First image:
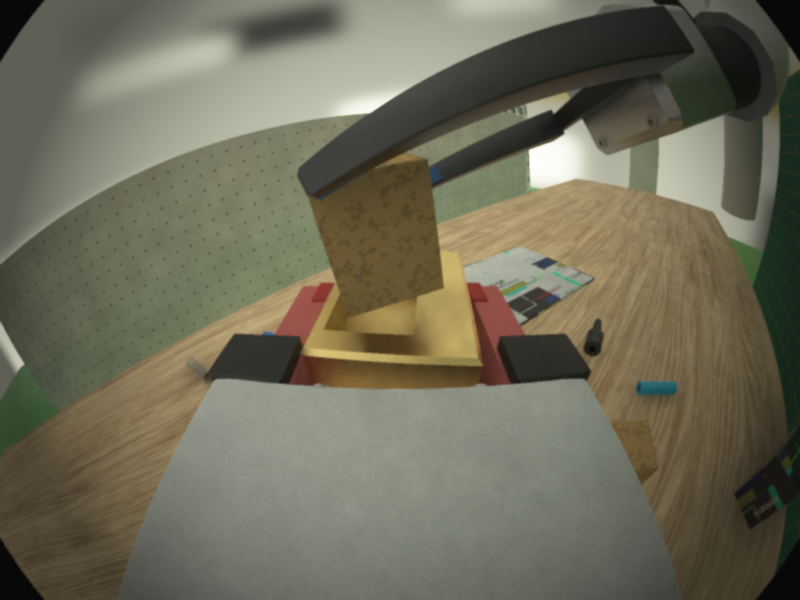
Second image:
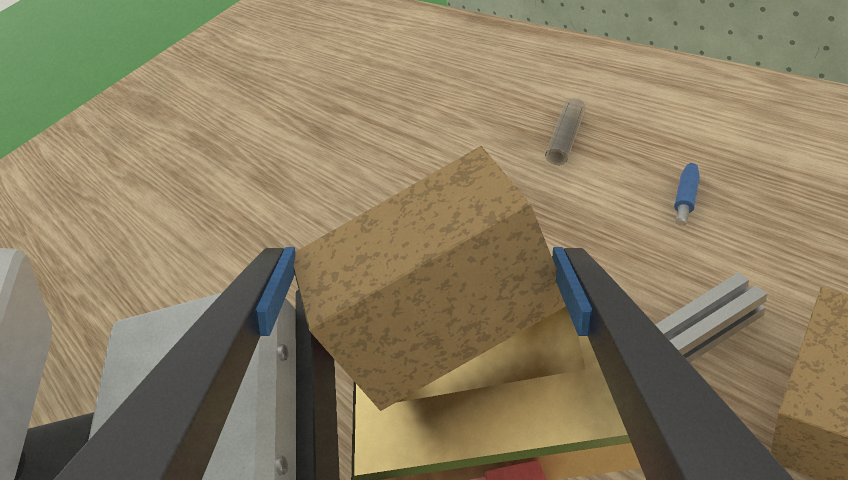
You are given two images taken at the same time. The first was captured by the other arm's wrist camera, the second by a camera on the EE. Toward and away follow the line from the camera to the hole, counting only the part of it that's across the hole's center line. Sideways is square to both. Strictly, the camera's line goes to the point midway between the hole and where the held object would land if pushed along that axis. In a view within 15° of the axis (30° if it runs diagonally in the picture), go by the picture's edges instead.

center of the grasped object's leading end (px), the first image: [377, 261]
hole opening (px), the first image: [380, 286]
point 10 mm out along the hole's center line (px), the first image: [379, 262]
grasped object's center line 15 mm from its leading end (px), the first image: [367, 222]
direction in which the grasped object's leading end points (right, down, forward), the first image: [0.17, 0.79, 0.59]
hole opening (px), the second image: [476, 340]
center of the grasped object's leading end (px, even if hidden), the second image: [456, 321]
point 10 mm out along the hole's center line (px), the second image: [467, 324]
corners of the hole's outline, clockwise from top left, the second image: [384, 315], [565, 277], [585, 369], [384, 404]
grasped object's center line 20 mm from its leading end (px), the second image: [428, 275]
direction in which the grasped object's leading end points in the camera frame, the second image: [0.39, 0.66, 0.64]
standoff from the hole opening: 11.8 mm
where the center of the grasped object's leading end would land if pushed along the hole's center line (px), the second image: [467, 340]
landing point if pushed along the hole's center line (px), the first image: [378, 289]

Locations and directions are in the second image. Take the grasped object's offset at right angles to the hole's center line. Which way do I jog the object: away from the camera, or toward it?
toward

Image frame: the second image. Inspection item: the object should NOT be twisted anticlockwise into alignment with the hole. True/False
True

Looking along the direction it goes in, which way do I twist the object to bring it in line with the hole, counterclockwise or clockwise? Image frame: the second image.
Twist it 20° clockwise.

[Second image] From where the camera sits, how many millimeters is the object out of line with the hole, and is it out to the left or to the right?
2.2 mm, to the left

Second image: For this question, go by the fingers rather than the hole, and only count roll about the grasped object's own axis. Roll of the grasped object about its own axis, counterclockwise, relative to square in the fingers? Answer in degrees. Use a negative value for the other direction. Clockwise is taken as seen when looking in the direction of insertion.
20

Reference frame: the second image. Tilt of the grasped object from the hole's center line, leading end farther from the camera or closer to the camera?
closer

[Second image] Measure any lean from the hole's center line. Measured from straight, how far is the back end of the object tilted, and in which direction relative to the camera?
10°, away from the camera
